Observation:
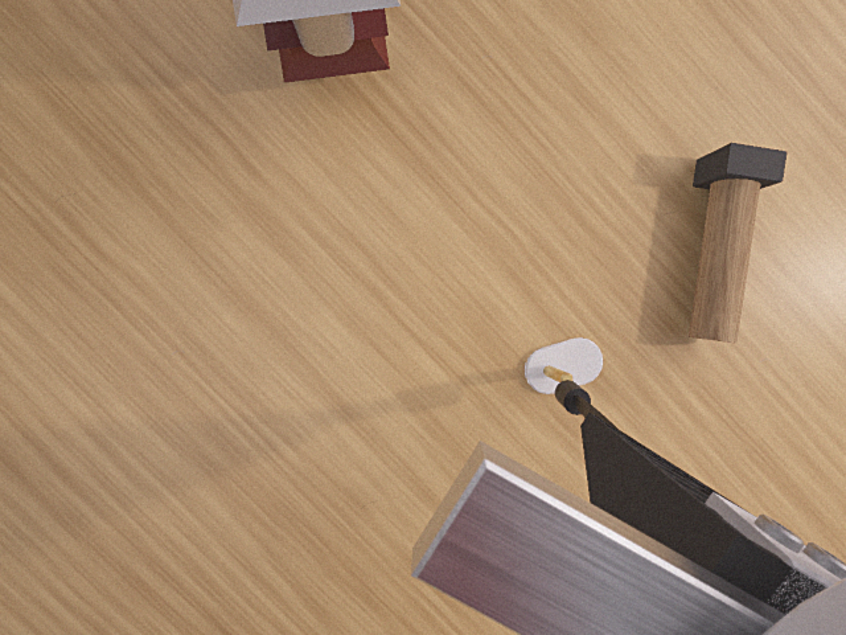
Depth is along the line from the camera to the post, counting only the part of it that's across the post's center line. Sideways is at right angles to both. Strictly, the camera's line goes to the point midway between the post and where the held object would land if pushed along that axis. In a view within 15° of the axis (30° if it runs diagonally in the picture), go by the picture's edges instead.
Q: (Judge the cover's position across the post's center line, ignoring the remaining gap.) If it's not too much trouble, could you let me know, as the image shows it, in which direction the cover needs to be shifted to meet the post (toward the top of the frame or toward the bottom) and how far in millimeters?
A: Toward the top of the frame, 5.0 mm
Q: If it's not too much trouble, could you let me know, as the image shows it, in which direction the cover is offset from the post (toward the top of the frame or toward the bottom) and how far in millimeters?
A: Toward the bottom of the frame, 5.0 mm
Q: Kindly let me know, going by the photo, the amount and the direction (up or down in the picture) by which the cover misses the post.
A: Down, 5.0 mm
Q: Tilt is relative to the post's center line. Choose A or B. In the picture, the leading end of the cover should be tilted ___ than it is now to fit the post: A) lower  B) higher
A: A
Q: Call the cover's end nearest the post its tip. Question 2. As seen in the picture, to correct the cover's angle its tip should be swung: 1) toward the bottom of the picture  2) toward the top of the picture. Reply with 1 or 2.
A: 1
